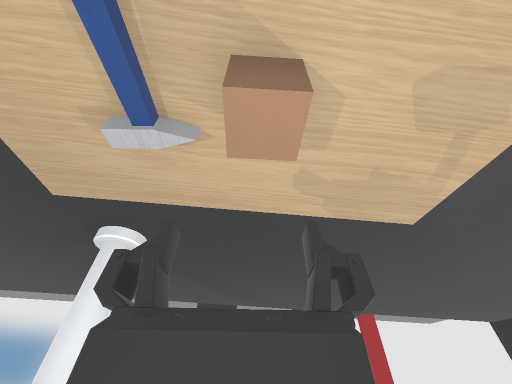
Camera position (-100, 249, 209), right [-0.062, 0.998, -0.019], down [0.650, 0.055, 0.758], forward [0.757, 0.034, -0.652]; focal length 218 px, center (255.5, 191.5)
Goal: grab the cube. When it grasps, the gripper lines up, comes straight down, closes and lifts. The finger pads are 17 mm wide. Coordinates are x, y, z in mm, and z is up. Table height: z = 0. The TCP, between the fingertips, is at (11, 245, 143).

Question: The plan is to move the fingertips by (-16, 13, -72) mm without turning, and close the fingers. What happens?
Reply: The fingers miss it, and close on air.

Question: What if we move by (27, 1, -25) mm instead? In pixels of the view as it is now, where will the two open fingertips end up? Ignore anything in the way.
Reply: (194, 217) and (292, 219)

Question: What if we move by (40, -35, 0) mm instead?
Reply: (139, 254) and (242, 256)
